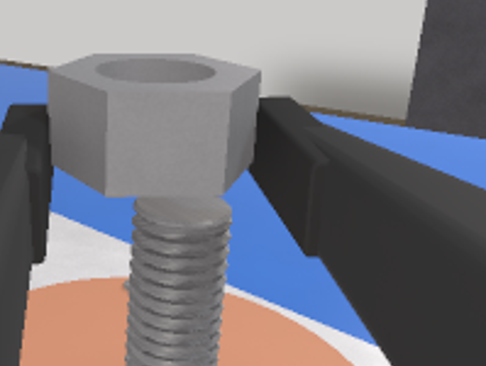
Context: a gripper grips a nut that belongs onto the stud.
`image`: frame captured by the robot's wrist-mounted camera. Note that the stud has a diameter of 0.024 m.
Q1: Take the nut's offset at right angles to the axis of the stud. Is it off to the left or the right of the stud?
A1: left
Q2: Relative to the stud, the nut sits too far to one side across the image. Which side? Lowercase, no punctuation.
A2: left
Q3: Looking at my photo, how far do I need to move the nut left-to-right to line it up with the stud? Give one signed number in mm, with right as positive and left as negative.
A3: +7.8 mm
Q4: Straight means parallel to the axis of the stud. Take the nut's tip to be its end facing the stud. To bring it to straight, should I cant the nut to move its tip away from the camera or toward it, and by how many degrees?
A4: Tip toward the camera, 2°
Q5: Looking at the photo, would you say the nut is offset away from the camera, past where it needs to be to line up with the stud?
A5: No
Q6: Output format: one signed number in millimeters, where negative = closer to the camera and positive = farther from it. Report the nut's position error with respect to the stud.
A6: -12.0
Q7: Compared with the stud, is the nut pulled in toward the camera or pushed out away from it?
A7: Pulled in
